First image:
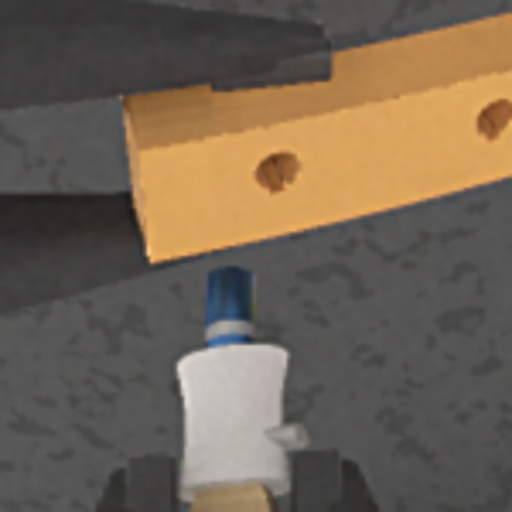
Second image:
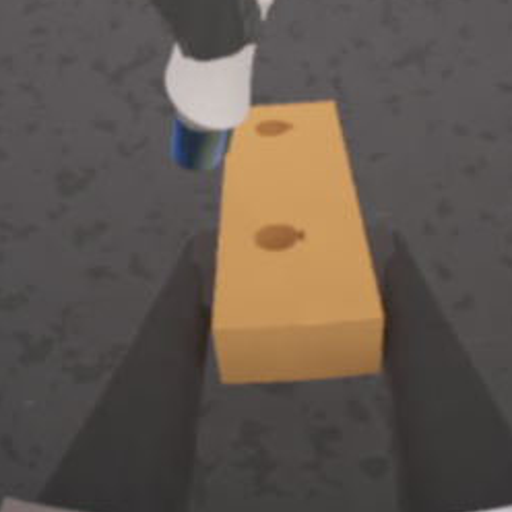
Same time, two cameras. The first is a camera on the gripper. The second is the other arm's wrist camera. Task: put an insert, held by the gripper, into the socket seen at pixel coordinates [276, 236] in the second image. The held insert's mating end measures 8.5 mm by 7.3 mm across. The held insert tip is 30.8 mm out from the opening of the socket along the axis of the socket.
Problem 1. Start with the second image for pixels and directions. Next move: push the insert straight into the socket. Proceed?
Not yet. Tilt the insert's back end 12° left and 15° away from the camera, pivoting on its tip. Roll it 22° clockwise, as seen from its back end. Shift the insert 11.9 mm right and 15.4 mm away from the camera. Then guide it straight in.
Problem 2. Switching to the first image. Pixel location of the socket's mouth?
(278, 171)
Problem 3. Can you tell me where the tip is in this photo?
(230, 277)
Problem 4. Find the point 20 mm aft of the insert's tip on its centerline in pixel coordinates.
(233, 404)
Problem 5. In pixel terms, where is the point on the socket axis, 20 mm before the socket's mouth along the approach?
(313, 250)
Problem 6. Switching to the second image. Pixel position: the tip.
(195, 154)
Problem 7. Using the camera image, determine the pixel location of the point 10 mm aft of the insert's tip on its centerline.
(204, 106)
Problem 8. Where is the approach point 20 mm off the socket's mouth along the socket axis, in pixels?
(270, 152)
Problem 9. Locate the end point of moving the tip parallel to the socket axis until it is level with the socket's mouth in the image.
(215, 297)
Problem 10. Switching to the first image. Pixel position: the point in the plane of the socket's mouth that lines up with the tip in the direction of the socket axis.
(182, 144)
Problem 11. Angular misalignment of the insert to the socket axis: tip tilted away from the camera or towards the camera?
Towards
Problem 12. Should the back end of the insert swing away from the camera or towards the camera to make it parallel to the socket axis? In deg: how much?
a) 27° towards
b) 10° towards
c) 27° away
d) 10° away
b
